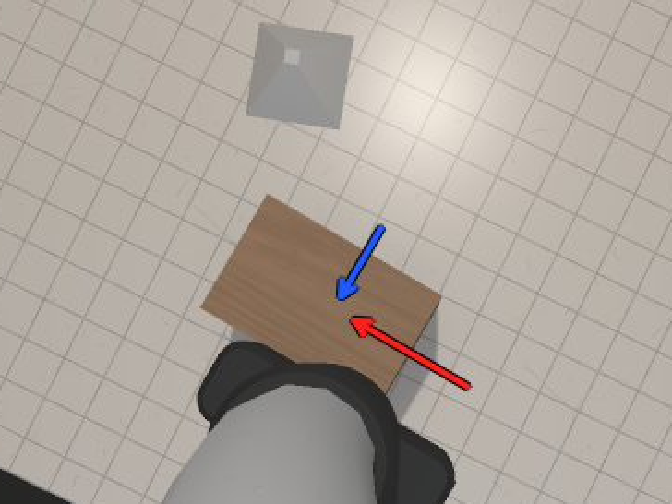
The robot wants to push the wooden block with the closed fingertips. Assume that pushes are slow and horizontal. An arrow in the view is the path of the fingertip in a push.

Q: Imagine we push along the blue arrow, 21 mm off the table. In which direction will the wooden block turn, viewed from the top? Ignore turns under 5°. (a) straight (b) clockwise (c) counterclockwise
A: a
